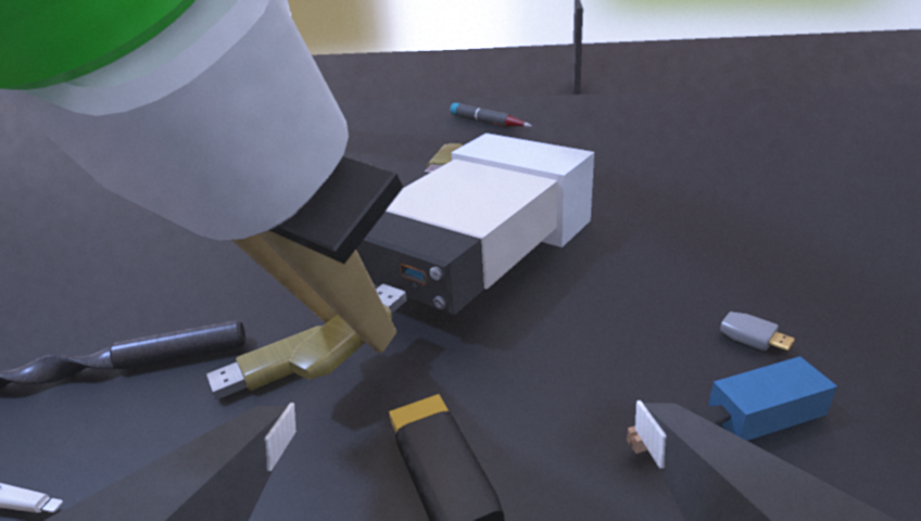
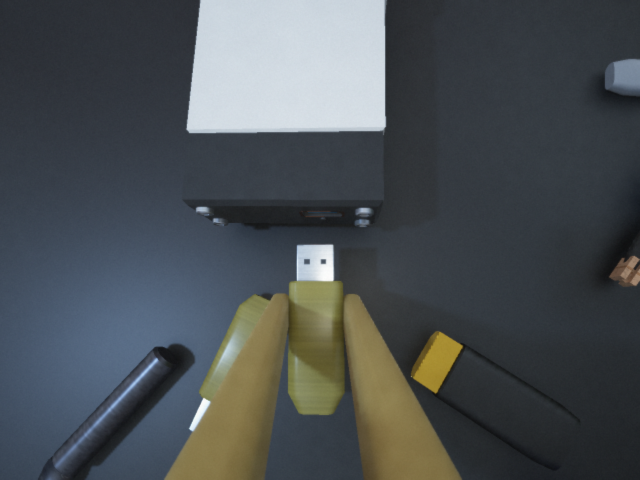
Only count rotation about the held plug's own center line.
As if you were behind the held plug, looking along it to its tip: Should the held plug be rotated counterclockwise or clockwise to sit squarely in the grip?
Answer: clockwise
